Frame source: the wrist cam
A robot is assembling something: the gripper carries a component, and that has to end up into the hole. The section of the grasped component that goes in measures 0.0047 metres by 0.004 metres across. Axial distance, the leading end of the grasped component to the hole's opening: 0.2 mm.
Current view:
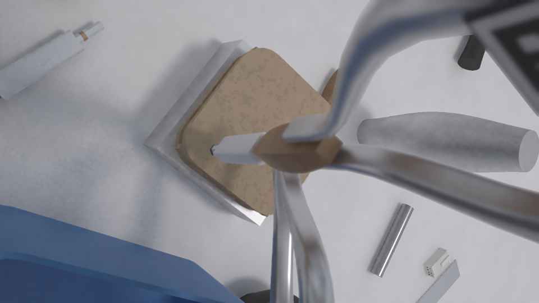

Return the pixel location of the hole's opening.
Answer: [215, 150]

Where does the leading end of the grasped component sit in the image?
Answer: [215, 149]

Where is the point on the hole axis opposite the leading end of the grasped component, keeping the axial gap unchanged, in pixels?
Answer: [215, 150]

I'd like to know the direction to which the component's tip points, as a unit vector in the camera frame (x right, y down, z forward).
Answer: [-0.43, 0.00, 0.90]

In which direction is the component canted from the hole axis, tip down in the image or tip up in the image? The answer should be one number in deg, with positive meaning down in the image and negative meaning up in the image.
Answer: 0.1

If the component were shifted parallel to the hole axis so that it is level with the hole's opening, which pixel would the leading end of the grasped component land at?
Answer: [215, 149]
